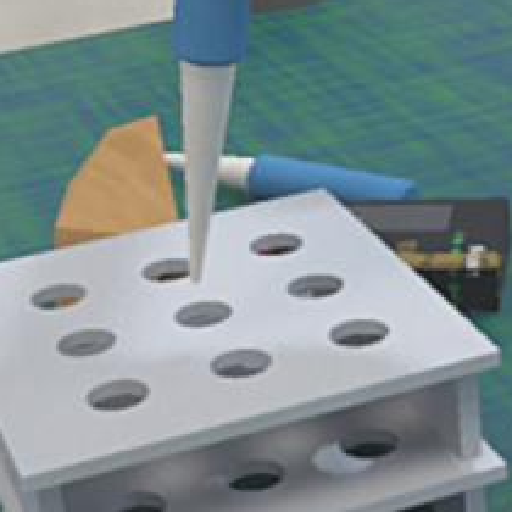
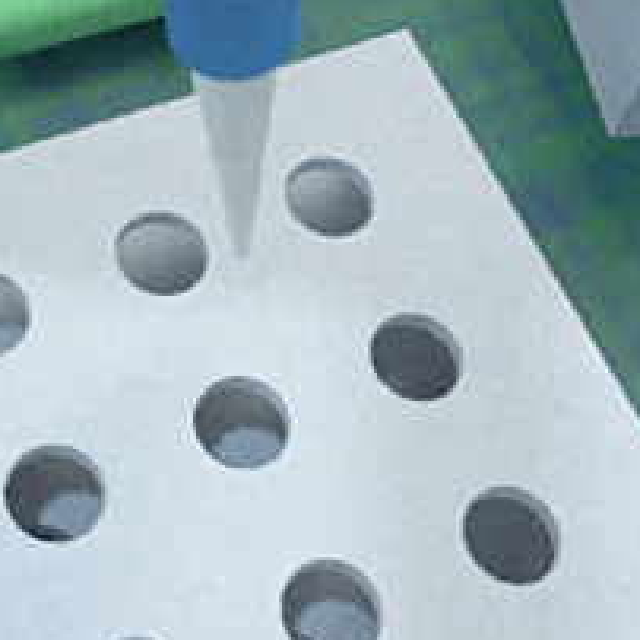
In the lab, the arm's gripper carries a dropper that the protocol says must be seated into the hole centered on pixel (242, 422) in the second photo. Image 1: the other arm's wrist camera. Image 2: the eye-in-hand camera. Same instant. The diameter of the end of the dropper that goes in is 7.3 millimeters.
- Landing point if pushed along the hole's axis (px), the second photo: [224, 308]
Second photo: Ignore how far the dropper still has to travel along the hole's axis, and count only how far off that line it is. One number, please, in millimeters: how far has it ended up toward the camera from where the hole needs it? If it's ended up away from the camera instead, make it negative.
-10 mm
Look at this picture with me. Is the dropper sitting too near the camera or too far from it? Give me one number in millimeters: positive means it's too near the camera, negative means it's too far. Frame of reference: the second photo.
-10 mm
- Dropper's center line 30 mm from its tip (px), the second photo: [234, 50]
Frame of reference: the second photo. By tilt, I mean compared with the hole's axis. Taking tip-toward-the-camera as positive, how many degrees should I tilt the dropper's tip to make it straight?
3 degrees
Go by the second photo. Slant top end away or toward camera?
away
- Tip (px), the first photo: [195, 281]
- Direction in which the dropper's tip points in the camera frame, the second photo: [0.04, 0.63, 0.78]
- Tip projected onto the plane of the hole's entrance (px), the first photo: [204, 347]
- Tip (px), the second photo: [241, 252]
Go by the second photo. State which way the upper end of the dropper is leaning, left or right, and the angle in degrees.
Left, 9 degrees
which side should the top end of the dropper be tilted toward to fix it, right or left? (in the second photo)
right
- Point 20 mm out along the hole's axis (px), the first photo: [186, 186]
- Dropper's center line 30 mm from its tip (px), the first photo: [207, 73]
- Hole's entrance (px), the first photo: [202, 313]
